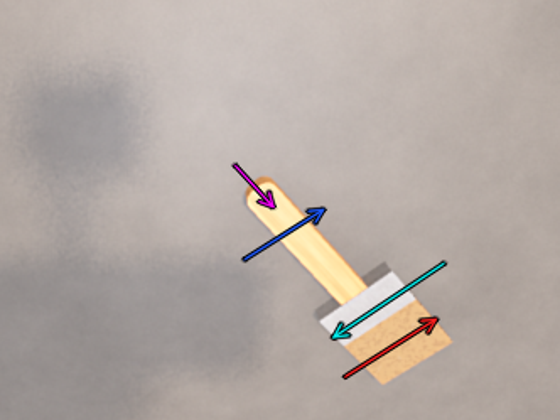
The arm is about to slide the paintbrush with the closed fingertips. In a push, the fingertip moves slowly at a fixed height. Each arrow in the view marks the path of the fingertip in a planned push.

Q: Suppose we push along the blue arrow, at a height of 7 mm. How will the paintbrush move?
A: It slides, and turns clockwise by about 20° (seen from above).
